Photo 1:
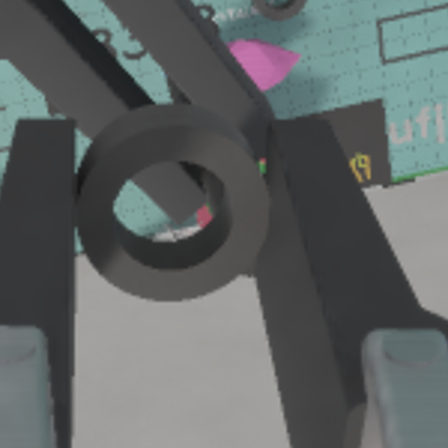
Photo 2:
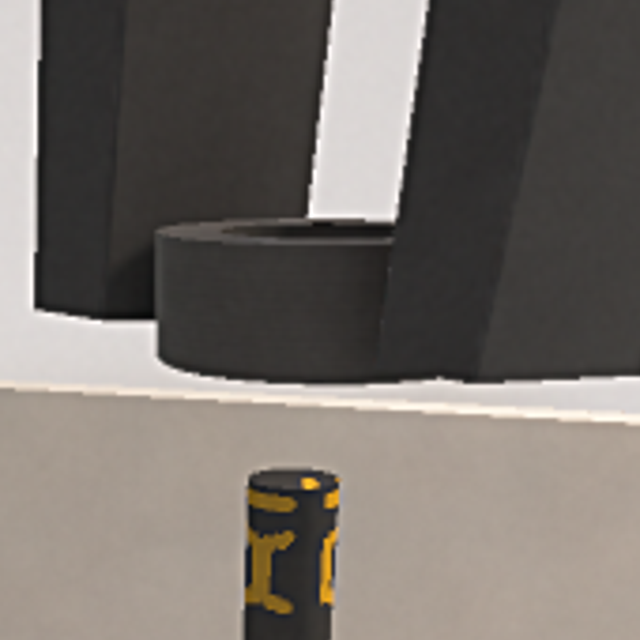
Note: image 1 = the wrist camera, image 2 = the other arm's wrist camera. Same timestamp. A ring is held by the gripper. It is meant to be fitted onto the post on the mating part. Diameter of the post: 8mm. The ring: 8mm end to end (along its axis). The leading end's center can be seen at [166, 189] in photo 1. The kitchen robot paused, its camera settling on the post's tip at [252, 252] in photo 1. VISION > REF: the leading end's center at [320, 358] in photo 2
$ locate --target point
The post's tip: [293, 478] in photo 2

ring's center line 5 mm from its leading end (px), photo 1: [170, 205]
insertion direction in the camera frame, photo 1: [0.00, -0.46, 0.89]
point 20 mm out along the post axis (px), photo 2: [304, 228]
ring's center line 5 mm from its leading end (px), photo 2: [324, 282]
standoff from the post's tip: 13 mm
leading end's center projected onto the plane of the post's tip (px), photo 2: [311, 540]
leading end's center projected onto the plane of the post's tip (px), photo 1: [158, 150]

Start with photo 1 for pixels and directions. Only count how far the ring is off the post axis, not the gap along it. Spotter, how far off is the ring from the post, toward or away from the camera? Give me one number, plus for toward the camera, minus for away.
+19 mm

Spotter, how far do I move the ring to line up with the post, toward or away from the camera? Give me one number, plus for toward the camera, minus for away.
-19 mm

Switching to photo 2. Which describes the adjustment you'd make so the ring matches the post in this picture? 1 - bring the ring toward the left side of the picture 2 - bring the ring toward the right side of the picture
1
